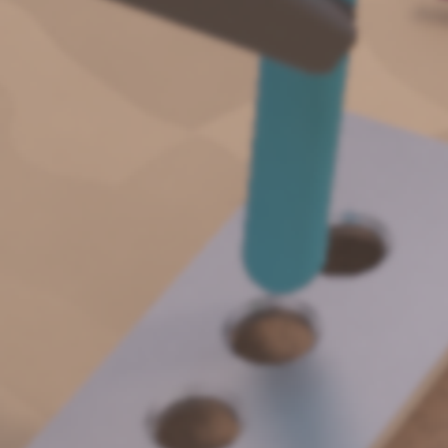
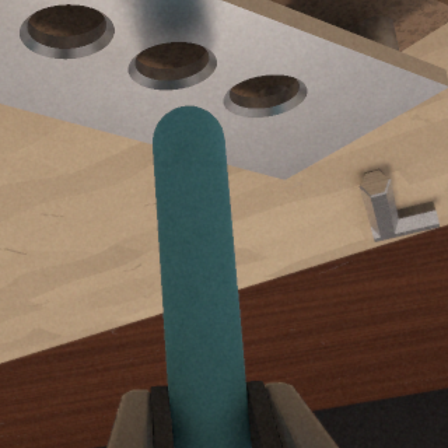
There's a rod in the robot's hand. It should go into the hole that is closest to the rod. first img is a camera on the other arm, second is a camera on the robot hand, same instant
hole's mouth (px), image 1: x=271, y=330
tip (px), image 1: x=279, y=283
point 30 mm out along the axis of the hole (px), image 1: x=256, y=99
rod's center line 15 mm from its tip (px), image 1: x=291, y=170
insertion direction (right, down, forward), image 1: [0.13, 0.59, 0.79]
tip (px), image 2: x=186, y=109
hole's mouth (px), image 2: x=172, y=67
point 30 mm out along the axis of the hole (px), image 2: x=194, y=302
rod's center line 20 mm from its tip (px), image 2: x=198, y=271
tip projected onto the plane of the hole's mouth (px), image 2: x=182, y=71
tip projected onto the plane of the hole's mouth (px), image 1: x=281, y=321
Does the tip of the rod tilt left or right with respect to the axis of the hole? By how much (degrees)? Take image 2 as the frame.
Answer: 1° right
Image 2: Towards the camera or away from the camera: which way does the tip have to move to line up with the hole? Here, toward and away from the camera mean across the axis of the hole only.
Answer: towards
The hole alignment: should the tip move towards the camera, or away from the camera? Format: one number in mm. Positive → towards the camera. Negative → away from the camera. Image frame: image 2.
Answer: 1.2
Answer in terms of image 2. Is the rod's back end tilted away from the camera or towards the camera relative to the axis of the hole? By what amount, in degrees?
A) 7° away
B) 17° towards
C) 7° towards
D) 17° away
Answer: A
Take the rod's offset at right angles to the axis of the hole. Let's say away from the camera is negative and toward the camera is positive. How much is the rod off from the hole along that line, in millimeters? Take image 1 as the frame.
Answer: -1.3 mm
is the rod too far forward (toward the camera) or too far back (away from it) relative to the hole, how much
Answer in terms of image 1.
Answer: too far back, 1.3 mm
